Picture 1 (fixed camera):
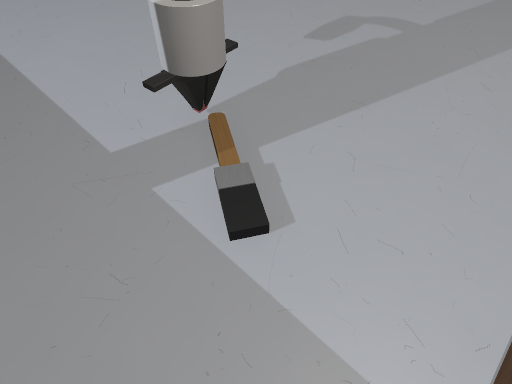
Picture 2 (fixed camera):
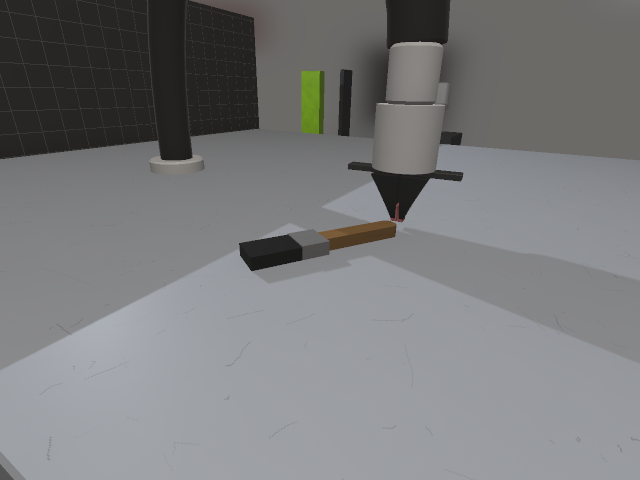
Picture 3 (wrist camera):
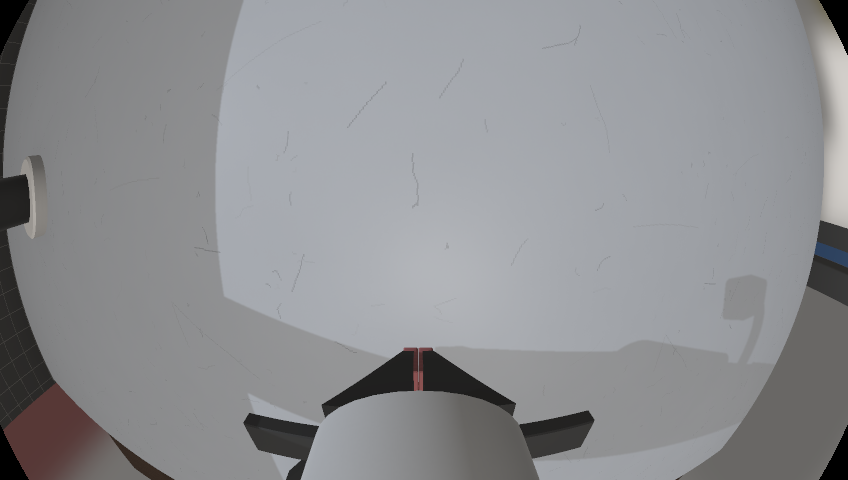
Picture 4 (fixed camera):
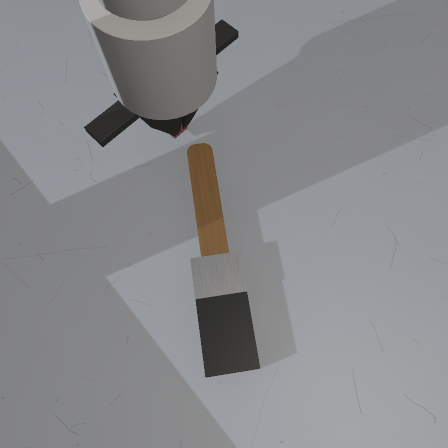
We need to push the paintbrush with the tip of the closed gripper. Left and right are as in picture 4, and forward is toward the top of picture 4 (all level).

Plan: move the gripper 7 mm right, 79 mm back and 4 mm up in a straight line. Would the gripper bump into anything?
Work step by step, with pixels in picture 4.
Path of the gripper's tip: (176, 129) to (181, 229)
Height above the table: 7 mm to 11 mm
After 18 mm, a finger hits the paintbrush at (189, 146).
Answer: Yes.
